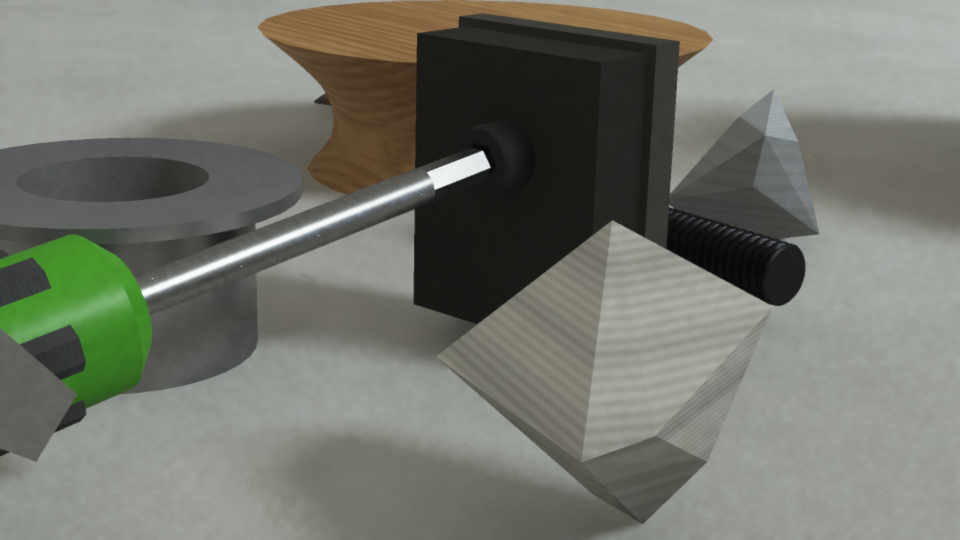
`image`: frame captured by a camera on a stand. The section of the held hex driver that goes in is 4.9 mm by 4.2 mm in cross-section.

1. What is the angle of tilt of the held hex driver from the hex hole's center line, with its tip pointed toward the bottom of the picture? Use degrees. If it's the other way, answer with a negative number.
-6
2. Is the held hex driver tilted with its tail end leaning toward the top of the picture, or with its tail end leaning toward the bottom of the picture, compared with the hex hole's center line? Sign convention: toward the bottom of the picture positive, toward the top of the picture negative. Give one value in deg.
6
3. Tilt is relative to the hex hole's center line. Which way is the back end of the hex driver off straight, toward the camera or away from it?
Away from the camera, by 10°.
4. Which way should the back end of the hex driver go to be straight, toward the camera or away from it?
Toward the camera, by 10°.
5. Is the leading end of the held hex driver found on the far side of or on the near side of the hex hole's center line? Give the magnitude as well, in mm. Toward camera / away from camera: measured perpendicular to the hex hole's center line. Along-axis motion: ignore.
near side, 0.5 mm
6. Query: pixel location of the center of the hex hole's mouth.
(479, 162)
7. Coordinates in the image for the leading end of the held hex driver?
(479, 163)
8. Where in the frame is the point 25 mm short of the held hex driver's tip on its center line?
(330, 222)
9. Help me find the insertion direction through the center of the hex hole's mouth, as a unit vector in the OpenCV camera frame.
[0.66, -0.21, 0.73]
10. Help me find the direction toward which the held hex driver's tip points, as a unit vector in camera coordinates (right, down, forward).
[0.74, -0.33, 0.58]
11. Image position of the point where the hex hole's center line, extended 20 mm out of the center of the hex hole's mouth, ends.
(374, 187)
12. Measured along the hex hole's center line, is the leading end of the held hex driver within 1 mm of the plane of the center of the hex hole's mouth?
yes
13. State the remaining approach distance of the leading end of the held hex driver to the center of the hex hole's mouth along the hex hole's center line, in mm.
0.6 mm
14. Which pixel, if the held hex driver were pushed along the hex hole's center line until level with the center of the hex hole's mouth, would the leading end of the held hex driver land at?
(482, 162)
